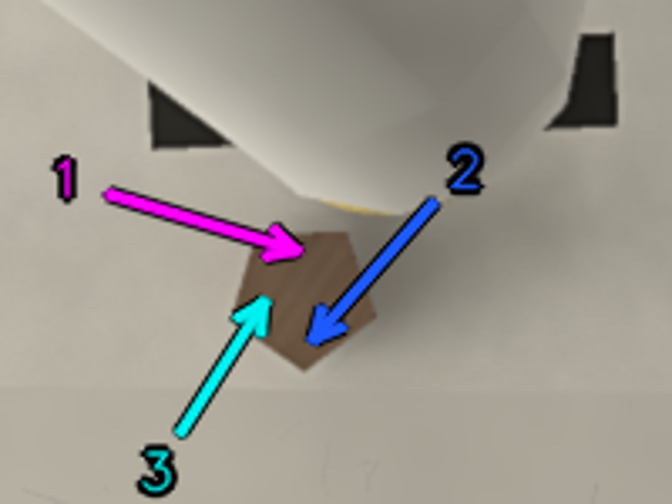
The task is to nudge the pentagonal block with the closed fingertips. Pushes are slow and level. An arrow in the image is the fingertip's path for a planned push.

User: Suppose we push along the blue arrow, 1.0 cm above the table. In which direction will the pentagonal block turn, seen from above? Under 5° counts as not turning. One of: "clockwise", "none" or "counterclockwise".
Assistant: clockwise
